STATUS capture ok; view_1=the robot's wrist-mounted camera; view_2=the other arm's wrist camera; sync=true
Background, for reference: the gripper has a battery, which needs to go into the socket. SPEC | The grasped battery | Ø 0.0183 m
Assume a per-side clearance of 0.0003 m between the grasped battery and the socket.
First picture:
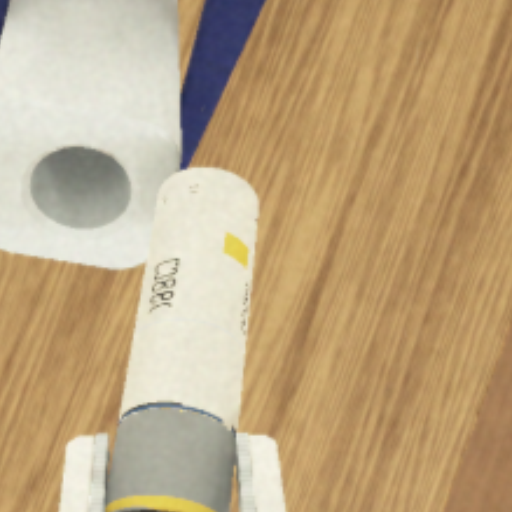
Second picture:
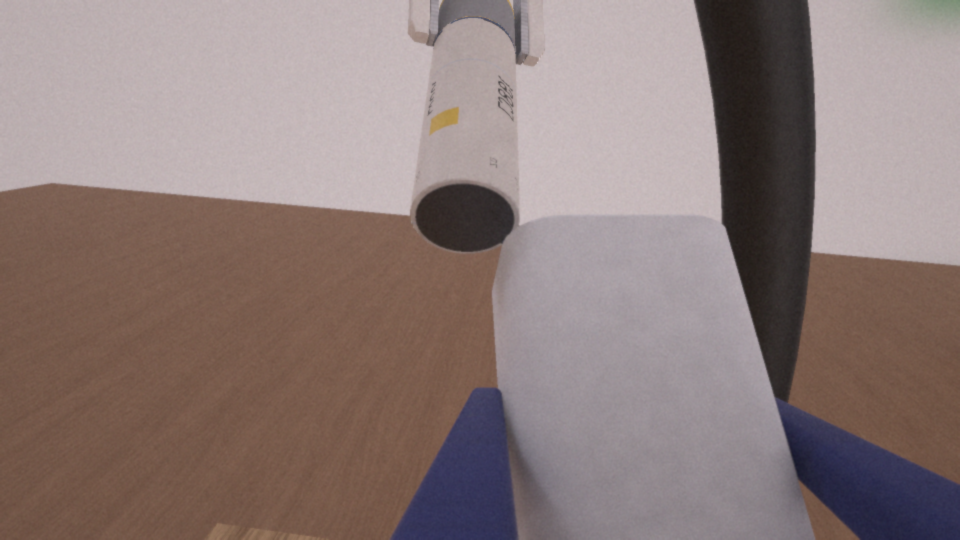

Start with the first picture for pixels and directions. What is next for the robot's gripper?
Swing the battery's rear end 7° to the right and 10° nearer to the camera, pivoting on its tip. Shift the battery 23.3 mm to the left and 3.0 mm further from the camera. Then slide it straight in.

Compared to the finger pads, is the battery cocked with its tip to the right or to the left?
right

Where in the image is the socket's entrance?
(80, 194)

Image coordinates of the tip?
(208, 202)

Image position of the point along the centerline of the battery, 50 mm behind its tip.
(175, 444)

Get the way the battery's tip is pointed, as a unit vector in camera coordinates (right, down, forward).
[0.11, -0.83, 0.54]

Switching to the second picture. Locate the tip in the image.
(464, 220)

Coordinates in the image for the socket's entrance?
(590, 264)

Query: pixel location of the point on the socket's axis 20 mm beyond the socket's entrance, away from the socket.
(576, 172)

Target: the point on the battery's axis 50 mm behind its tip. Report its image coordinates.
(474, 54)

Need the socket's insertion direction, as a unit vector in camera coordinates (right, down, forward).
[0.05, 0.90, -0.44]

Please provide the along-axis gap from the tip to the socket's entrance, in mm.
4.9 mm

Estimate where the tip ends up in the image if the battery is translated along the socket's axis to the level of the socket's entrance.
(465, 246)

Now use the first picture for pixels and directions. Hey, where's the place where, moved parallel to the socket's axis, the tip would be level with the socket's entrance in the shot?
(207, 186)
